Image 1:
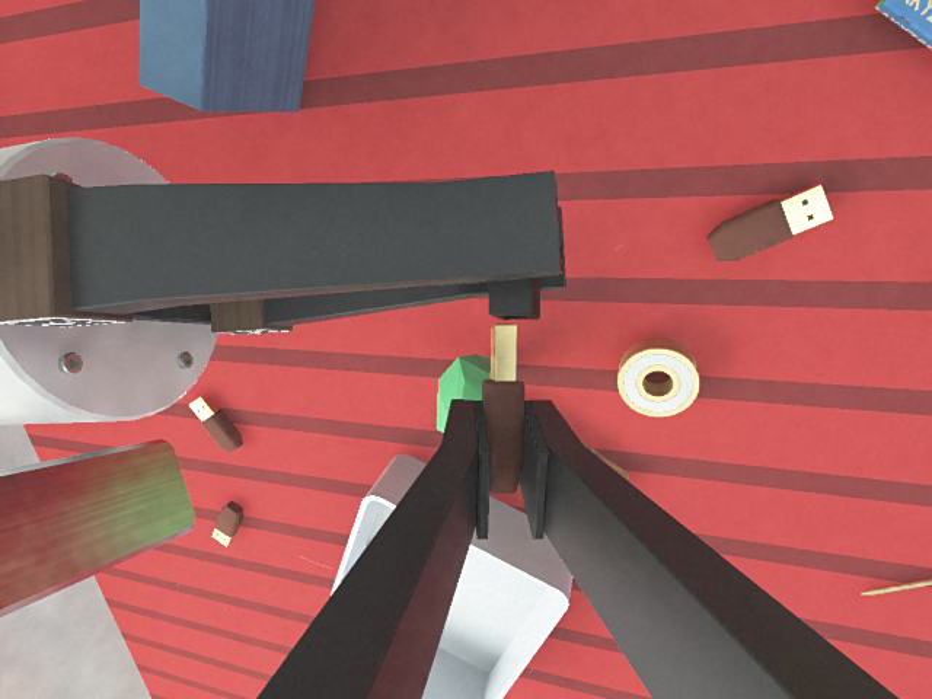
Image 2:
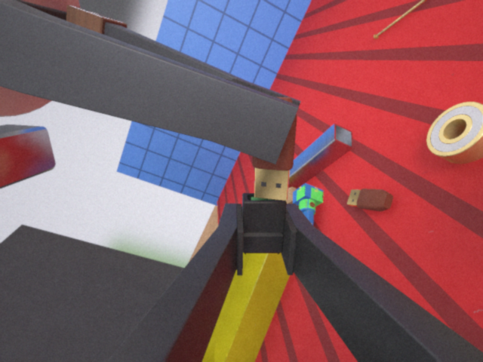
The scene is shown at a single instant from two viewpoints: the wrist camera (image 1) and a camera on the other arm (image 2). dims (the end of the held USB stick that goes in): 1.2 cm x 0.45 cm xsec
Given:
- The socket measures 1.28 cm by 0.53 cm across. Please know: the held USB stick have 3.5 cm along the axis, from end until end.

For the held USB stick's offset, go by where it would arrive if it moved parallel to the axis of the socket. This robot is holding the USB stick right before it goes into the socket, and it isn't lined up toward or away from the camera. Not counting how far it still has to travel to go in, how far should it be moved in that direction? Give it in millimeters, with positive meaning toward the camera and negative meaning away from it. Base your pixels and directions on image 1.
+2.8 mm

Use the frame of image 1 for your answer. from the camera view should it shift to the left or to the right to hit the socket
to the right

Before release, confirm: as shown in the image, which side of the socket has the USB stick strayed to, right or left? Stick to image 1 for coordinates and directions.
Left
